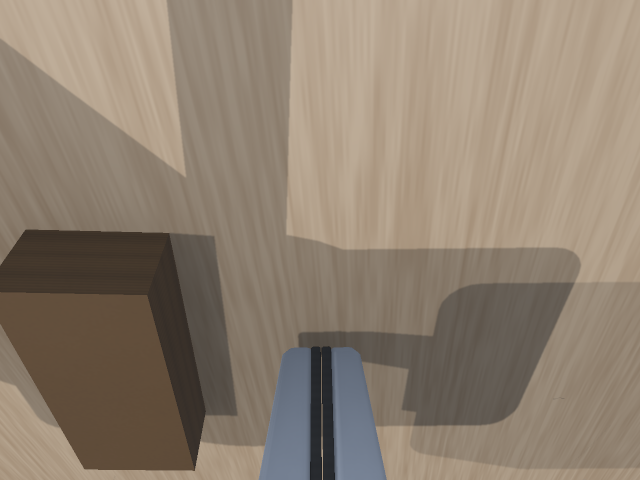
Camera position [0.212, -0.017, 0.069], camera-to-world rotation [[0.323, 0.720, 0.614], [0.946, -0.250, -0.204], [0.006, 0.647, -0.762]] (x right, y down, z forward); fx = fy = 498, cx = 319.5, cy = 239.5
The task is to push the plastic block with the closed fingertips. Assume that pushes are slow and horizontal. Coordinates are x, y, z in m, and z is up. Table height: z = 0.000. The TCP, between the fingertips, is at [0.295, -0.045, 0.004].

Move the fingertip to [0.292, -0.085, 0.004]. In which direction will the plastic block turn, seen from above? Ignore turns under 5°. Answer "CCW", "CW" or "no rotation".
CW

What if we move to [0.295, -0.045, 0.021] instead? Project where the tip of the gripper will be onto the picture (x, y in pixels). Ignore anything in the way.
[322, 429]
